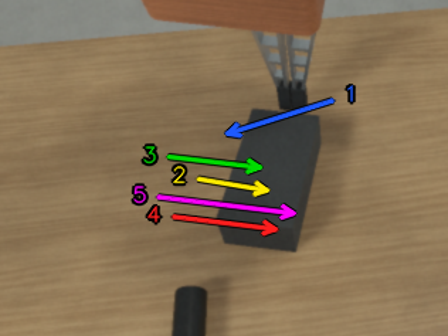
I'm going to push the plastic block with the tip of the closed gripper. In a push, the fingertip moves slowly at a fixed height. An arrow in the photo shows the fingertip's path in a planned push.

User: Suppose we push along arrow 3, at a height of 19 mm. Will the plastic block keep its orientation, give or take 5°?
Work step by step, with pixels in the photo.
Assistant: The push goes from (169, 156) to (259, 167).
In the photo, it goes mostly right.
The center of mass is at (273, 177). Projected to the push's height, it's at (271, 170).
The push's line passes through the center of mass.
Pushing right, through the center of mass, slides it with almost no turn.
Answer: Yes.
